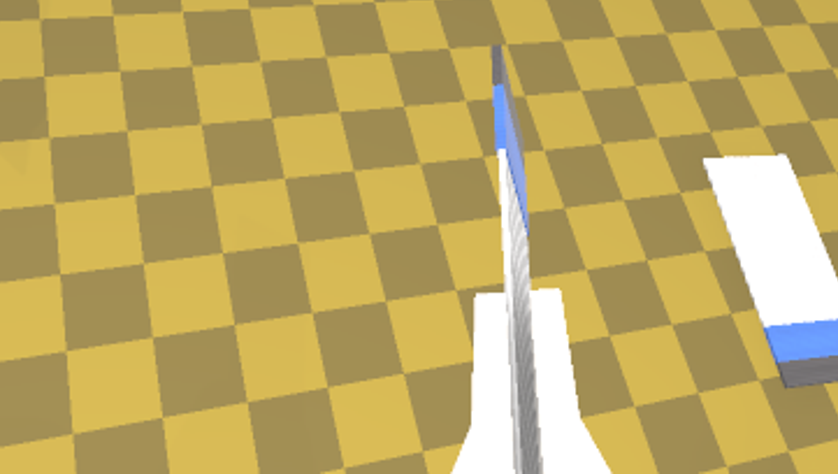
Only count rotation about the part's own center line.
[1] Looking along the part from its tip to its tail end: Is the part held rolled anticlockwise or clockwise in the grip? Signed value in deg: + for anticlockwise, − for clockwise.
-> -5.1
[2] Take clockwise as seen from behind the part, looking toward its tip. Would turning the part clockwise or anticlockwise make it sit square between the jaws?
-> clockwise
